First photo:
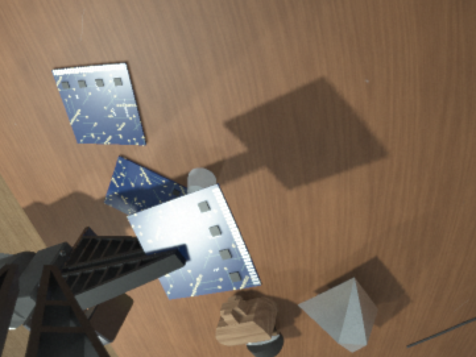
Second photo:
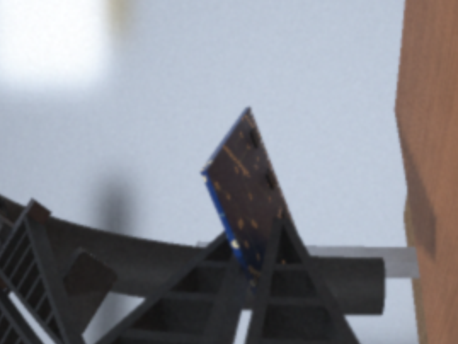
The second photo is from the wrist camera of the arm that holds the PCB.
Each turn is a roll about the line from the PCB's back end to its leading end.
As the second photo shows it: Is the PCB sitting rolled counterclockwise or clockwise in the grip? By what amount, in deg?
Counterclockwise, 19°
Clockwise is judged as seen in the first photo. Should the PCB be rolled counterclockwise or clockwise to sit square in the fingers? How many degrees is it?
Counterclockwise, 19°
